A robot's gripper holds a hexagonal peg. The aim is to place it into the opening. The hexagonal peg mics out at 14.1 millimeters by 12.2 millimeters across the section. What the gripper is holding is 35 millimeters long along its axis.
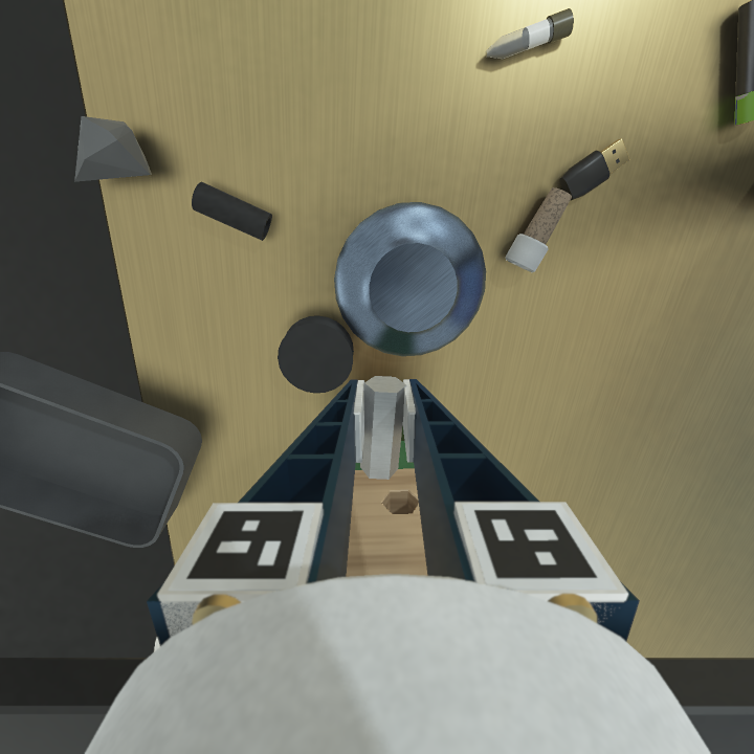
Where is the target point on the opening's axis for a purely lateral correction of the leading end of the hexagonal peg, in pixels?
[401, 445]

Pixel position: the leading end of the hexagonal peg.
[379, 468]

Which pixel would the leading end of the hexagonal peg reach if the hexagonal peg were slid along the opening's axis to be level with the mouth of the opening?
[379, 526]

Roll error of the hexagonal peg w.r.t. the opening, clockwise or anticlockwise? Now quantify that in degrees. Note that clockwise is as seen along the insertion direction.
2° clockwise

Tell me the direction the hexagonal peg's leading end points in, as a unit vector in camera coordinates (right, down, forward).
[-0.06, 0.91, 0.42]

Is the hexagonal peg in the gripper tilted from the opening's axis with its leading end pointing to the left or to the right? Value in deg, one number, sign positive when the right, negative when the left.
-4

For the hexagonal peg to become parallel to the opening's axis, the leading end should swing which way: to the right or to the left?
Right

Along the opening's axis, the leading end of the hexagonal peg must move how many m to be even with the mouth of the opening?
0.029 m

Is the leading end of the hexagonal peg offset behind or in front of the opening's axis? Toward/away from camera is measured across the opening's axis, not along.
In front

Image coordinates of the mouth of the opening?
[400, 501]

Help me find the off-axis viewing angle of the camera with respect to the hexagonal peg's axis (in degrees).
52

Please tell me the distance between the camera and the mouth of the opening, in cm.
17.8 cm
